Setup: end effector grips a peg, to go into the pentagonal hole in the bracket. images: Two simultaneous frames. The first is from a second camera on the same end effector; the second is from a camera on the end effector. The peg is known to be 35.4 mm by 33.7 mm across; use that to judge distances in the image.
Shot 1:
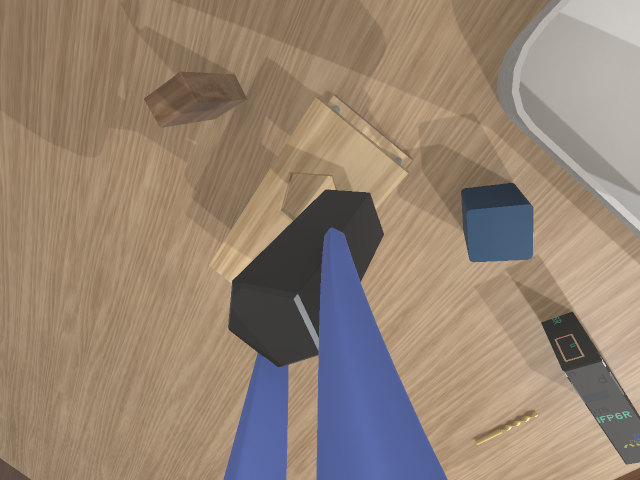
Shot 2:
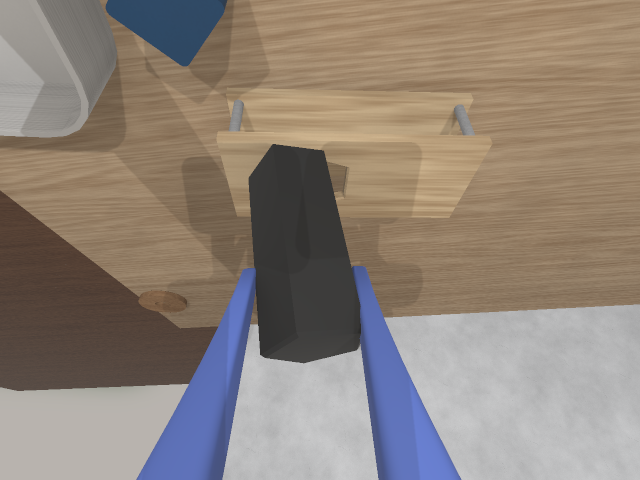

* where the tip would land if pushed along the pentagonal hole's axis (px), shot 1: (353, 211)
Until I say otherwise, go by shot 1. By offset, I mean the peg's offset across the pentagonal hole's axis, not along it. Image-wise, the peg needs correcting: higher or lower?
Higher
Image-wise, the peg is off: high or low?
Low
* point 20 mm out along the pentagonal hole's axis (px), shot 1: (297, 216)
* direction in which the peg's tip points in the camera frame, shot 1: [0.38, -0.47, 0.80]
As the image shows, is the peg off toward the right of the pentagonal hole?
Yes
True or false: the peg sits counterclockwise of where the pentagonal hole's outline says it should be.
True.
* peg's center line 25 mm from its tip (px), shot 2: (297, 215)
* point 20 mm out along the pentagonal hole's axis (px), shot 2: (316, 214)
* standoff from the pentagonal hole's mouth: 11.0 mm
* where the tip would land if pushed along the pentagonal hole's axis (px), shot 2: (290, 153)
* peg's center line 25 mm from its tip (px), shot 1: (331, 243)
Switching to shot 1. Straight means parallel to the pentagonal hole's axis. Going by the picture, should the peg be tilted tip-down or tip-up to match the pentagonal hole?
tip-down
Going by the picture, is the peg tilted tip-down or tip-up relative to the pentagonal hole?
tip-up
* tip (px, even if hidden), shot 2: (290, 170)
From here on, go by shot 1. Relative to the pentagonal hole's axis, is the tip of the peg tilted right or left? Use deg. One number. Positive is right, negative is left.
5
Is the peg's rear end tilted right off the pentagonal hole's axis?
no
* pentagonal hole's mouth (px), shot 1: (310, 203)
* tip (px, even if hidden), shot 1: (349, 218)
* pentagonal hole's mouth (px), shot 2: (315, 183)
